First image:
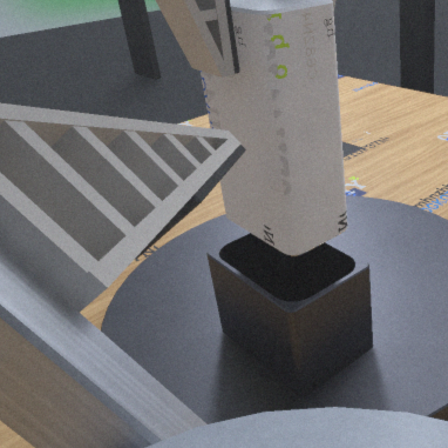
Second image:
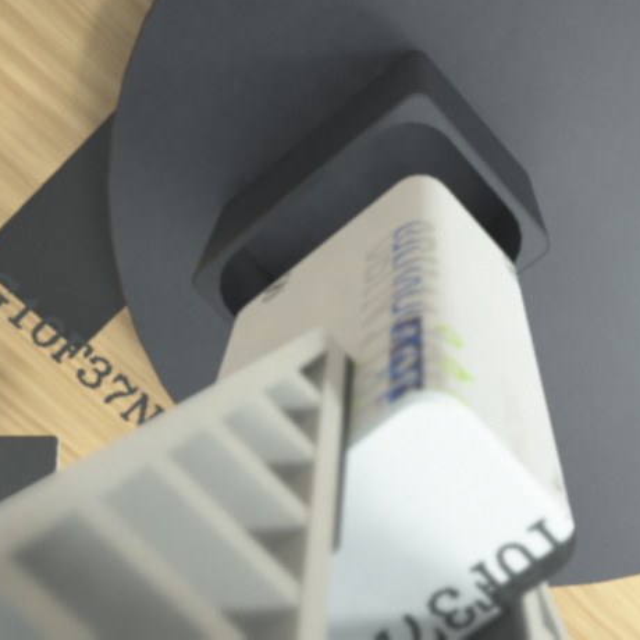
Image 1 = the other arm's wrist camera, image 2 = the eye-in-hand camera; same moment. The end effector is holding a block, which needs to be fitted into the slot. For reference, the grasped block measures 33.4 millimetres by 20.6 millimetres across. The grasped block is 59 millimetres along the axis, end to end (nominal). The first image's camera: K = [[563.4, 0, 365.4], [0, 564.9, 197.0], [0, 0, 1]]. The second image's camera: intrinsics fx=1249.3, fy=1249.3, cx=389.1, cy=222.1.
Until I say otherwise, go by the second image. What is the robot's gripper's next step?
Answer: It's lined up and straight, so push it straight in.

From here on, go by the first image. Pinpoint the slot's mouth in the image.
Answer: (285,257)

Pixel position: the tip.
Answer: (285,222)

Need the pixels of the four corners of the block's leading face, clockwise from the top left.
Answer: (224,216), (278,193), (350,229), (293,258)

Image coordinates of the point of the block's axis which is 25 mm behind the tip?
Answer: (275,138)

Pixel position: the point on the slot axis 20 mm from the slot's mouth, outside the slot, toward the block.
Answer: (277,195)

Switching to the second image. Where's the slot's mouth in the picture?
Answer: (369,263)

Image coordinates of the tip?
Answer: (374,302)

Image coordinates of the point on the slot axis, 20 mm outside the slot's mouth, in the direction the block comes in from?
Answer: (364,323)

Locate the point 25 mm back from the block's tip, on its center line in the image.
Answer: (369,392)

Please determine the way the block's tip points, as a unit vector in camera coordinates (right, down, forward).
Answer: [0.01, -0.33, 0.94]

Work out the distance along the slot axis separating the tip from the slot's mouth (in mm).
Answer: 10.9

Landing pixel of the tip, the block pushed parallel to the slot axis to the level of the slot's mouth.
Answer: (376,271)

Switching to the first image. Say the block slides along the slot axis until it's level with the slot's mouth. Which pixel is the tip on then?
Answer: (289,255)

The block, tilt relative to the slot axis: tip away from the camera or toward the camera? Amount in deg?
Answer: 0°
